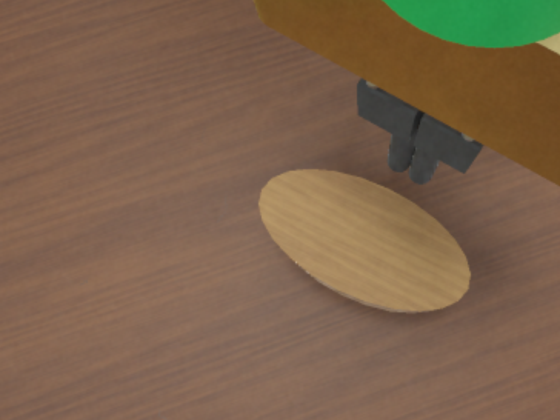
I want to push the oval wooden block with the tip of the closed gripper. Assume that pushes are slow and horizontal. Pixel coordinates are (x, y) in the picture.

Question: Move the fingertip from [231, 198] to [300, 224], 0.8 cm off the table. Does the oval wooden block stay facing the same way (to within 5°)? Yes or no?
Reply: Yes

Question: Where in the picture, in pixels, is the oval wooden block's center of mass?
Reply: [363, 245]

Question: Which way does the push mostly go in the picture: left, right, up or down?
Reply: right
